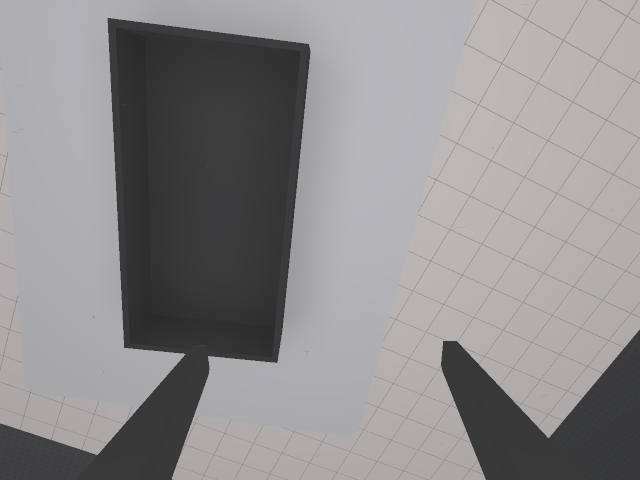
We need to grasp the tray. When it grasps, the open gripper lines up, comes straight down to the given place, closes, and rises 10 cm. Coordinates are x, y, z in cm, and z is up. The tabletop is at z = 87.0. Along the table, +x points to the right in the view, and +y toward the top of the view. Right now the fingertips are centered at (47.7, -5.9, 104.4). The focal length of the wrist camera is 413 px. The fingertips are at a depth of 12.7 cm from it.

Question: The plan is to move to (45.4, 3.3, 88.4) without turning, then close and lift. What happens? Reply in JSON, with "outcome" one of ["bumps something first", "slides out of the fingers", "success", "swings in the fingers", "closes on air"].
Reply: {"outcome": "success"}

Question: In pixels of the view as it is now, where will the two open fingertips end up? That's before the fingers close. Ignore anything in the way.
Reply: (223, 63) and (343, 61)

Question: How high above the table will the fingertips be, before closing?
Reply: 1.4 cm

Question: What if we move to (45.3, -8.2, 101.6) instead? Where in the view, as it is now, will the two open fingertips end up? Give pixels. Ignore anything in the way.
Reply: (171, 361) and (354, 358)

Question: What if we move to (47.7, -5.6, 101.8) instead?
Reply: (225, 305) and (422, 302)

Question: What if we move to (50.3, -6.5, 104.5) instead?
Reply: (290, 373) and (521, 369)

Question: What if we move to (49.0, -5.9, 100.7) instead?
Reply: (264, 298) and (447, 295)
